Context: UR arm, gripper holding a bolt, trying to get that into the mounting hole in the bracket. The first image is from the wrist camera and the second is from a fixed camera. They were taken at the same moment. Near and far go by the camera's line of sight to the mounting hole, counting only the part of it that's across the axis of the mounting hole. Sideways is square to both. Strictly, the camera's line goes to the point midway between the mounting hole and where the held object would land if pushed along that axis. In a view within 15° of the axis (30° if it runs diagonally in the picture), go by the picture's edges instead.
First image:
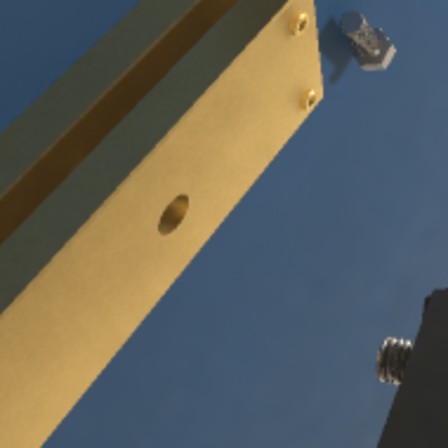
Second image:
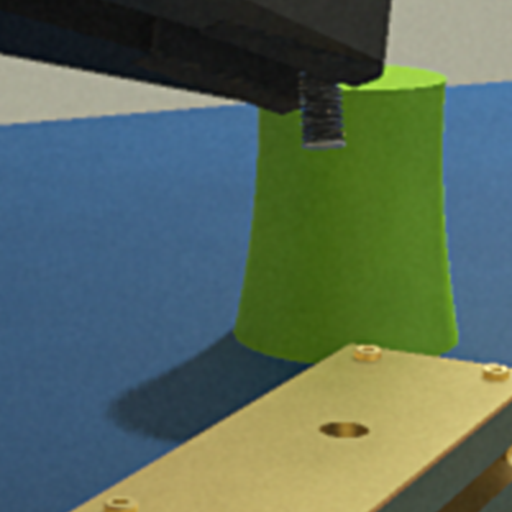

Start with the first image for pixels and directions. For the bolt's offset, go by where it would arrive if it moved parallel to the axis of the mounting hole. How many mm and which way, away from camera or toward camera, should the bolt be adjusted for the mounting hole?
3.3 mm away from the camera.

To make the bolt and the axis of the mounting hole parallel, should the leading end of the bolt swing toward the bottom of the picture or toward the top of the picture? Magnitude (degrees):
16.6° up

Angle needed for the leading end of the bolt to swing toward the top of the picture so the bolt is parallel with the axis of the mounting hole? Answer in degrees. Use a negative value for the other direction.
16.6
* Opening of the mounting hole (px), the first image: (173, 214)
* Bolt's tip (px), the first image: (383, 358)
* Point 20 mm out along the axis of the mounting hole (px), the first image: (284, 276)
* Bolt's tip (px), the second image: (323, 146)
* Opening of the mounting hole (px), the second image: (344, 429)
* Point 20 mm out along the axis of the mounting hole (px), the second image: (347, 284)
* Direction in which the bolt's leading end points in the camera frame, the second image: [0.04, 0.98, -0.20]
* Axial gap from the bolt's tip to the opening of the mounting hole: 39.1 mm
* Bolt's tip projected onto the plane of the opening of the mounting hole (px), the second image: (317, 435)
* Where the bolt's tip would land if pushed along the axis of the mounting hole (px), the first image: (153, 228)

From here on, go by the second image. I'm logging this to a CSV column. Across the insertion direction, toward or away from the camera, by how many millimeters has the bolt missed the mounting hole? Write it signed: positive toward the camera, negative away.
2.8

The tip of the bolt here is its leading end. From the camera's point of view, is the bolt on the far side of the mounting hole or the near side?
The near side
